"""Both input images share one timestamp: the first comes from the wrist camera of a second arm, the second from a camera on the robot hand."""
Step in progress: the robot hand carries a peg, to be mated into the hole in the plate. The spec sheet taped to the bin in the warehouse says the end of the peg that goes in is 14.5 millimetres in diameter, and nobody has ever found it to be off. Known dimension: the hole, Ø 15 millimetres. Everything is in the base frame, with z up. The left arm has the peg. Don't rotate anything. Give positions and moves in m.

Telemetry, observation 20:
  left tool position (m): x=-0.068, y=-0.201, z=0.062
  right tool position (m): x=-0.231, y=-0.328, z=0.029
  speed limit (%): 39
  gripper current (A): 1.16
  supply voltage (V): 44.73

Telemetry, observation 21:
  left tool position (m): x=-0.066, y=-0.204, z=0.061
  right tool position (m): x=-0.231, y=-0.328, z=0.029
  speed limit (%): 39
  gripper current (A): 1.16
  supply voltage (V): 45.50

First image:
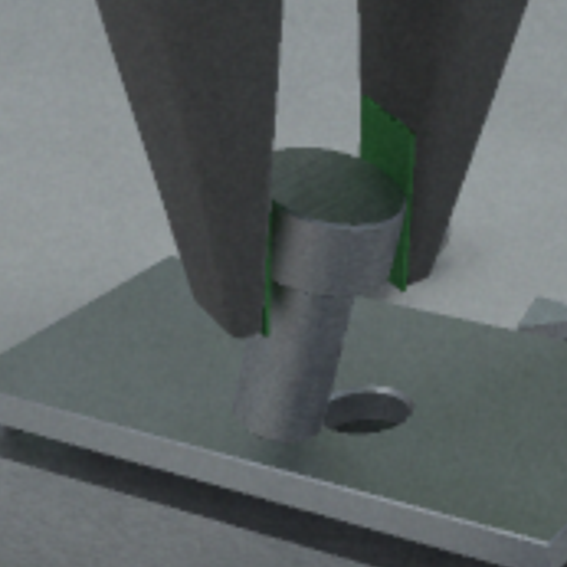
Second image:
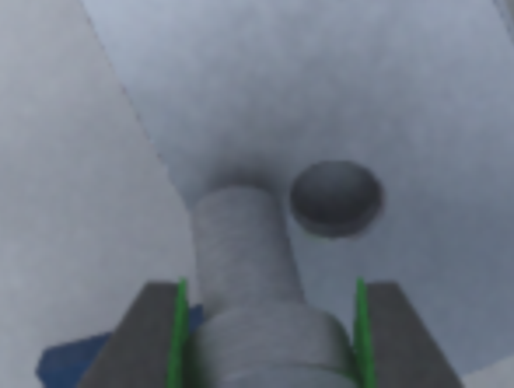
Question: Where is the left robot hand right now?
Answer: x=-0.066, y=-0.204, z=0.061

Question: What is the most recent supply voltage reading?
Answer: 45.50 V

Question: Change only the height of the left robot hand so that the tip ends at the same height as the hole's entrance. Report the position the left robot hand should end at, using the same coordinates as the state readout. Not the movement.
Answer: x=-0.066, y=-0.204, z=0.057

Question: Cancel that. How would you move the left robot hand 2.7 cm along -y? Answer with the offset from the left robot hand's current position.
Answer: x=0.000, y=-0.027, z=0.000
